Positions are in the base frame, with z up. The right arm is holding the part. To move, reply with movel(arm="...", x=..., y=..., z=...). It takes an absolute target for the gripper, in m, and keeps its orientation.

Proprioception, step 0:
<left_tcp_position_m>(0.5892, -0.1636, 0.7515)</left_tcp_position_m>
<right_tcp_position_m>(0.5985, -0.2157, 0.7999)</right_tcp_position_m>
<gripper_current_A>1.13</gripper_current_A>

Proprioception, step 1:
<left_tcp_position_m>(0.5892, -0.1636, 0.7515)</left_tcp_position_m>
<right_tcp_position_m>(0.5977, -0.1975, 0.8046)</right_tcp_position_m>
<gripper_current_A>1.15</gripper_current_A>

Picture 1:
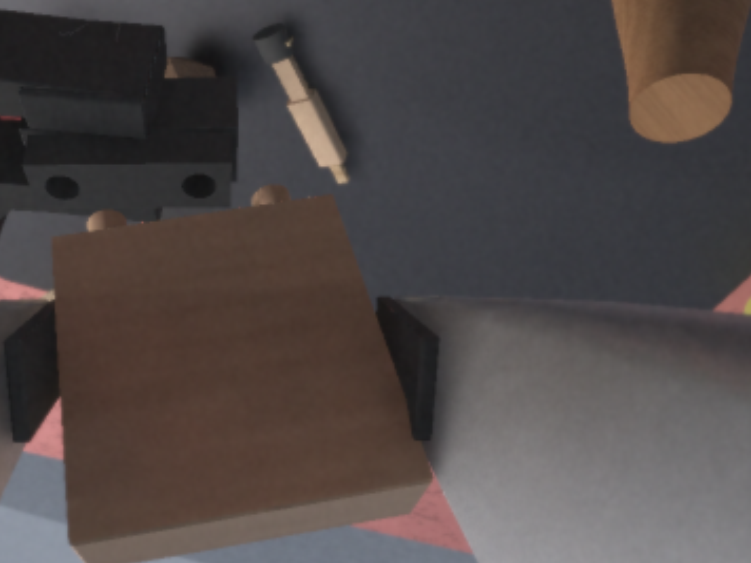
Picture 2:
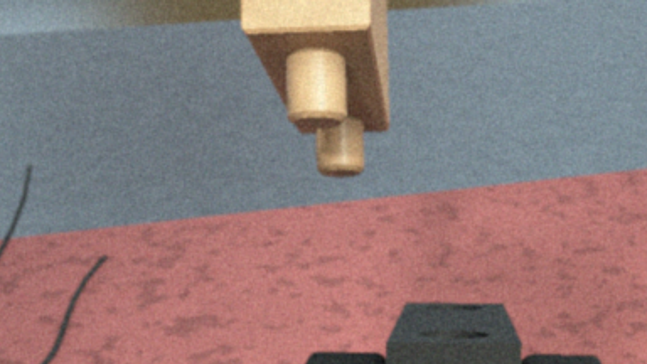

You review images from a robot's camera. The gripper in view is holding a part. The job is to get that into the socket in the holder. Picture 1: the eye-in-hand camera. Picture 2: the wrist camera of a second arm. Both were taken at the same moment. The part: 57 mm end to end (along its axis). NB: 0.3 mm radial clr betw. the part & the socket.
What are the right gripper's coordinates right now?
(0.5977, -0.1975, 0.8046)

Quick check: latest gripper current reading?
1.15 A

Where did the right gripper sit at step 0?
(0.5985, -0.2157, 0.7999)
